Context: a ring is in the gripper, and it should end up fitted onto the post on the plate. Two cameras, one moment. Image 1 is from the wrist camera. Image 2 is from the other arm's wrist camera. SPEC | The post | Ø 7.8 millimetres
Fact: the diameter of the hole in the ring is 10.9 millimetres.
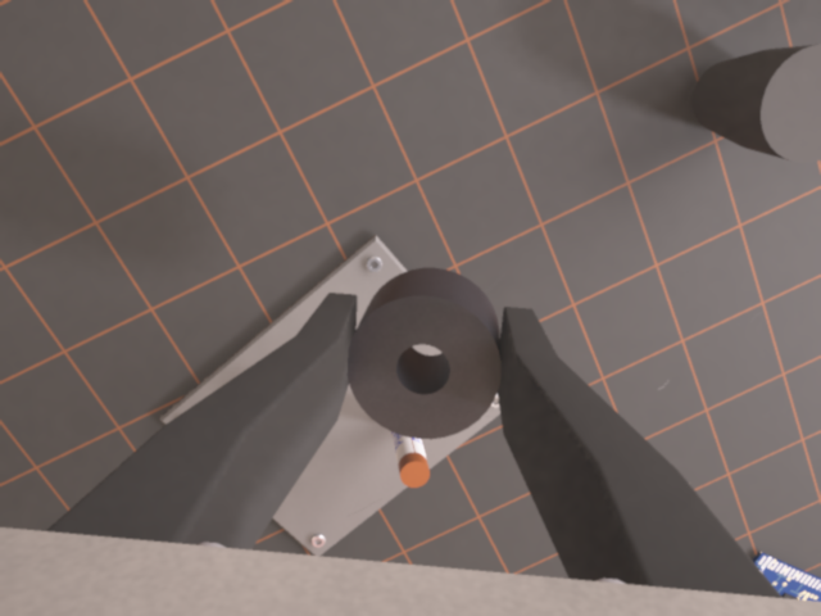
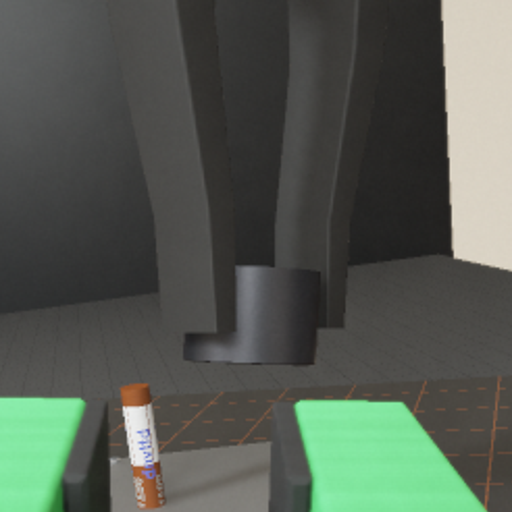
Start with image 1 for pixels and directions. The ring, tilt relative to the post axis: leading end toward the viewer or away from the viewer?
away
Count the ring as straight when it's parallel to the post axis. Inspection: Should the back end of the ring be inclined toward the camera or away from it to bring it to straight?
The back end should be inclined 4° away from the camera.
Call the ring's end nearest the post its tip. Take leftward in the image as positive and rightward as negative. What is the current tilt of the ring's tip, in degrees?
-12°
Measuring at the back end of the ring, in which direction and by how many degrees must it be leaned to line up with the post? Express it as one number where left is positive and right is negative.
-12°
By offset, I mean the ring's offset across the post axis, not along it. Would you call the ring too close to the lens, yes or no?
Yes
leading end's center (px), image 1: [430, 333]
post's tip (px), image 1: [415, 474]
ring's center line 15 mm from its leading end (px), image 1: [425, 358]
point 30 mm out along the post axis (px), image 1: [432, 548]
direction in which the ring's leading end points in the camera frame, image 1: [0.10, -0.31, 0.94]
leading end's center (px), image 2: [249, 362]
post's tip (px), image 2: [134, 386]
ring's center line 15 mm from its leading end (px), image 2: [251, 297]
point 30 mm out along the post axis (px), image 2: [117, 272]
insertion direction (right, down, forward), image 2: [0.12, 0.94, 0.32]
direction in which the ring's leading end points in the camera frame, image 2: [-0.03, 0.99, 0.17]
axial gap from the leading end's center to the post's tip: 8.5 mm
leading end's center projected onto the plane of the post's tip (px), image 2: [253, 397]
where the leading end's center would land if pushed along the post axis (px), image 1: [425, 320]
